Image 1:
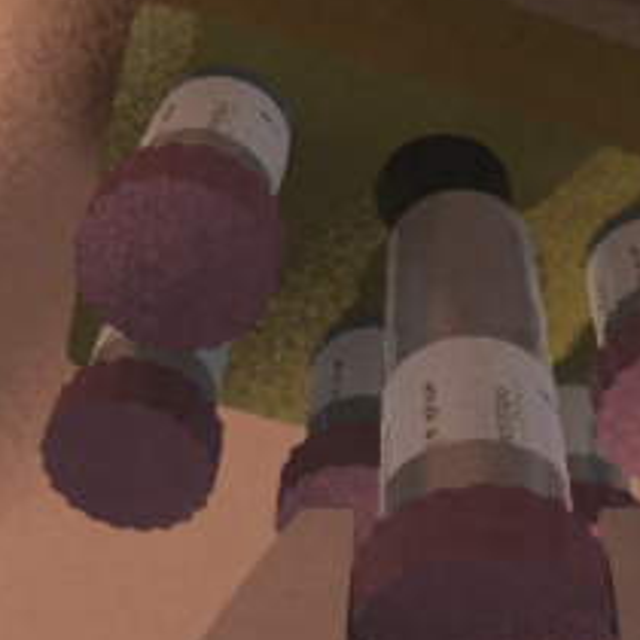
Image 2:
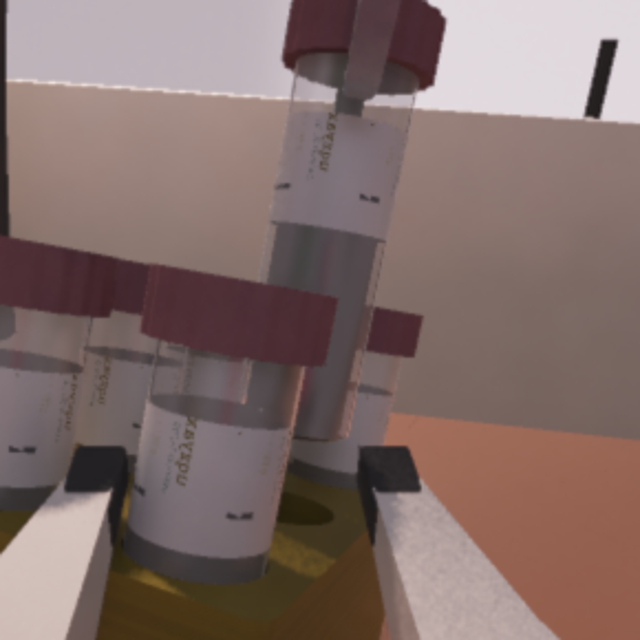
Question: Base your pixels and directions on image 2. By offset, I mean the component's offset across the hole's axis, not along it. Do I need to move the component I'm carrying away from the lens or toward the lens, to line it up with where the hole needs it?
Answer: I need to move it away from the lens.
